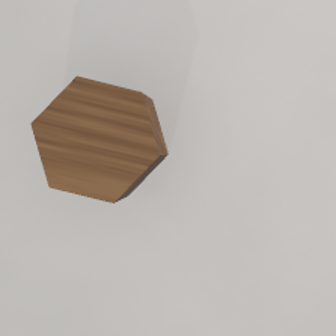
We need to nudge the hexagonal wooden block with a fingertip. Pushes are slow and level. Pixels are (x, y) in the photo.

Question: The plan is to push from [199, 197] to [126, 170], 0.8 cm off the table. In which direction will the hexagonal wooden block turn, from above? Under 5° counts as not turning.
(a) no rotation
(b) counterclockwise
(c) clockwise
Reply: c
